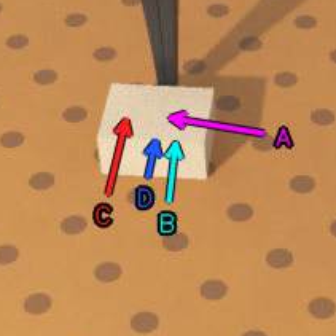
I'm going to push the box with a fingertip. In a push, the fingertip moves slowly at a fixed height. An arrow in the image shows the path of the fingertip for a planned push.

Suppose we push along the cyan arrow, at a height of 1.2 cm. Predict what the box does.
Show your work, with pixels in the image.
The push goes from [169, 200] to [175, 144].
In the image, it goes mostly up.
The center of mass is at [158, 130].
The push's line passes right of the center of mass.
Pushing up, right of the center of mass, turns it counterclockwise.
Answer: It slides, and turns counterclockwise by about 15° (seen from above).
